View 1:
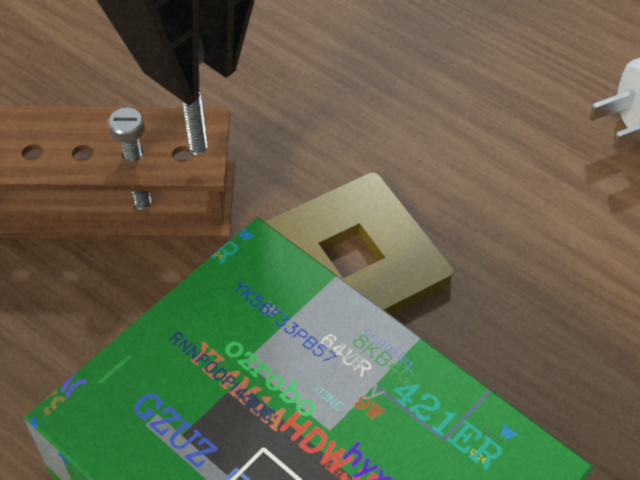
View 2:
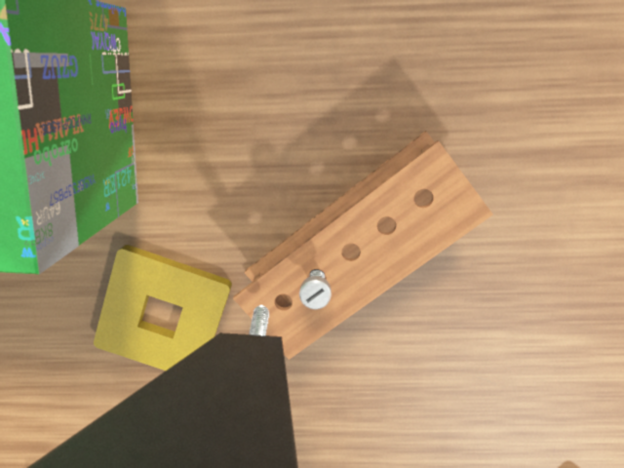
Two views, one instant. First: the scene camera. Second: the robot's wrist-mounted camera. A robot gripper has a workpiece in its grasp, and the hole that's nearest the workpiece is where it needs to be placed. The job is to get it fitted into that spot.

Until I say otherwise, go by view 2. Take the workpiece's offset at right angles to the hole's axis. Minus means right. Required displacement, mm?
-6.2 mm

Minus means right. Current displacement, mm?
6.2 mm

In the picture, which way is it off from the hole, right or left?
left

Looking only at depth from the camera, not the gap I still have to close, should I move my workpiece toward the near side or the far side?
Toward the near side.

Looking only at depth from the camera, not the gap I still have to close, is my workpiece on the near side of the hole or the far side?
It's on the far side.

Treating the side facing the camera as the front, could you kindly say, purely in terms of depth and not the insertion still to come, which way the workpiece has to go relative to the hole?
Toward the front

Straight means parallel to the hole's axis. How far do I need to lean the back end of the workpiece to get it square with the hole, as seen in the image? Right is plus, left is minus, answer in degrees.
-3°

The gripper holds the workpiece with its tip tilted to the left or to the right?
The tip is tilted to the left.
